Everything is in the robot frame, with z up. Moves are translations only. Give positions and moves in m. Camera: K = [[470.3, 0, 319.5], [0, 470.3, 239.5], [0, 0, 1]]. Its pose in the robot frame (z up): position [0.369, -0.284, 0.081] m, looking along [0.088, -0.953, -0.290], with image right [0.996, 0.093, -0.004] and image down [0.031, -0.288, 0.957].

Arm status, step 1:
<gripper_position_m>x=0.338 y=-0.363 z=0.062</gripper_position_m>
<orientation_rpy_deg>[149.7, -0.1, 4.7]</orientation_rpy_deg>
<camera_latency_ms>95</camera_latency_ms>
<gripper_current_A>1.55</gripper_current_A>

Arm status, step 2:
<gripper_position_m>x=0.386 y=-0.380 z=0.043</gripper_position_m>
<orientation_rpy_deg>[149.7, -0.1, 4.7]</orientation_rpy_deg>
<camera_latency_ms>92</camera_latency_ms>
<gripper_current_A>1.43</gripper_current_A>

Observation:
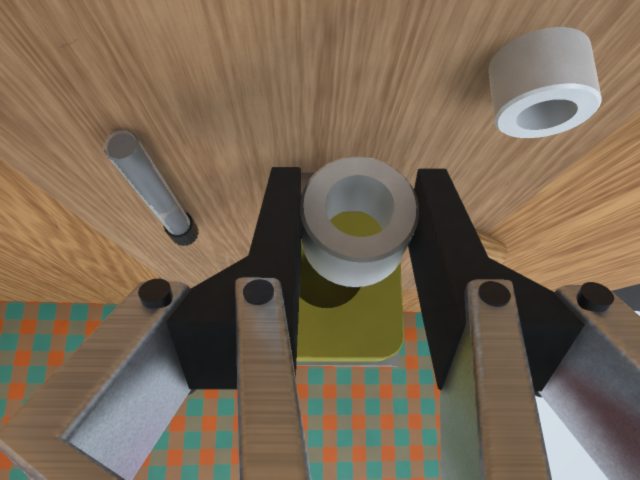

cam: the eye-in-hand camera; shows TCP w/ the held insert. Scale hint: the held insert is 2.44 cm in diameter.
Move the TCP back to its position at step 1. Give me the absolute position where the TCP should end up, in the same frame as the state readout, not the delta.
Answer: x=0.338 y=-0.363 z=0.062
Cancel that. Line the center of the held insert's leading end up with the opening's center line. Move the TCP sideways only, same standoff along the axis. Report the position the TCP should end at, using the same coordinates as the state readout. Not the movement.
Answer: x=0.379 y=-0.381 z=0.041
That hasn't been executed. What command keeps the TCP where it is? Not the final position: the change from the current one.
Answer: x=0.000 y=0.000 z=0.000
